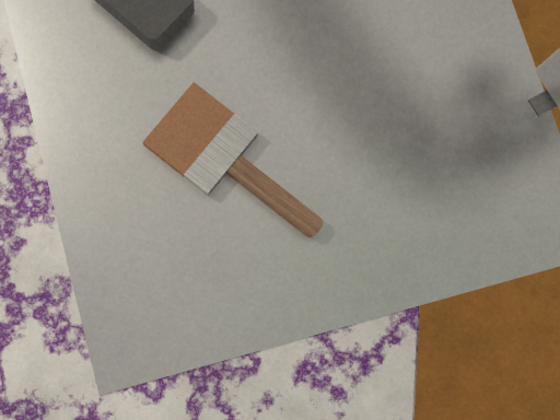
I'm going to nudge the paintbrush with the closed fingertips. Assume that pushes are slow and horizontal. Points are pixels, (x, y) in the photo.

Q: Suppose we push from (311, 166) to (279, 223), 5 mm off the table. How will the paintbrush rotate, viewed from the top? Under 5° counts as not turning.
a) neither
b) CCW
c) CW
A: c
